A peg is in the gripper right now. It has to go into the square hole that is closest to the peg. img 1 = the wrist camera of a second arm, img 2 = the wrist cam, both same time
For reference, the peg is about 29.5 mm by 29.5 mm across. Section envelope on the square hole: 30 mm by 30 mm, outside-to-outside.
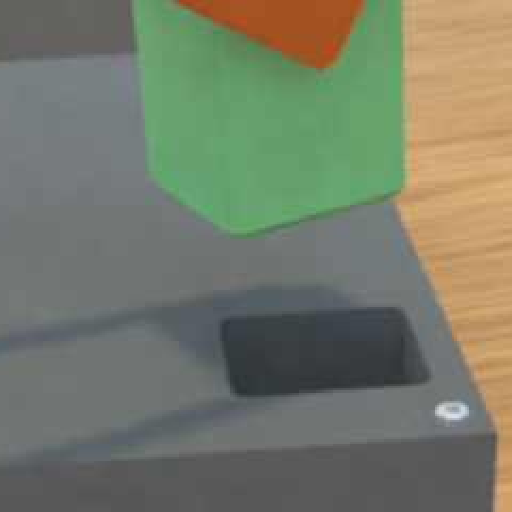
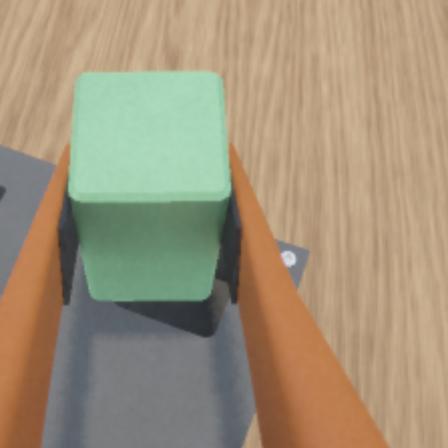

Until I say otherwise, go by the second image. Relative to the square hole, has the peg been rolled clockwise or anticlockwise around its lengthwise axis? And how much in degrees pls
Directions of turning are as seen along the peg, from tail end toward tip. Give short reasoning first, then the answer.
Across its tip, its midline runs from (96, 247) to (203, 246)
Matched to the square hole, that would run from (100, 229) to (200, 265)
So it's rolled about 23° anticlockwise
=> Anticlockwise, 23 deg
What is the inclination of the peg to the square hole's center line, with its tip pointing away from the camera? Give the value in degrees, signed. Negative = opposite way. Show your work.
Tip at (149, 247)
50 mm back along its center line: (149, 138)
If it were straight, that would be at (145, 127)
The difference has a component of 10.7 px nearer to the camera
At about 4.17 px/mm, that's 10.7 / 4.17 = 2.6 mm
Its tail end leans asin(2.6 / 50) = 3° that way, so its tip points further from the camera
=> 3
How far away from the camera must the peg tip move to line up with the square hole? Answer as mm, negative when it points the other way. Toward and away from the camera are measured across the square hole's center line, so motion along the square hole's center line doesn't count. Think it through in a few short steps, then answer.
The second image: tip at (149, 247), square hole at (180, 276)
The first image: tip at (276, 189), square hole at (321, 349)
Let g be the gap along the axis, d the offset away from the second image's camera, and s the offset to the right in the second image
s ≈ -8.1 mm
In the second image it looks 6.8 mm out along the axis: 0.43 g + 0.9 d + 0.04 s = 6.8
In the first image it looks 23.5 mm out along the axis: 0.92 g + 0.19 d - 0.35 s = 23.5
Solving: g = 23.1 mm, d = -3.1 mm
=> 3.1
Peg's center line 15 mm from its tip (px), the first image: (270, 87)
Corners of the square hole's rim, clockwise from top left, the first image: (216, 318), (402, 305), (434, 384), (232, 398)
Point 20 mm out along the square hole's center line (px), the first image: (320, 222)
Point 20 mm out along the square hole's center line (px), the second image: (182, 242)
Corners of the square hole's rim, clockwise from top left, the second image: (151, 216), (248, 249), (212, 340), (109, 303)
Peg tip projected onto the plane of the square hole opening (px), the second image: (151, 285)
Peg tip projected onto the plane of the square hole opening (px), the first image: (279, 335)
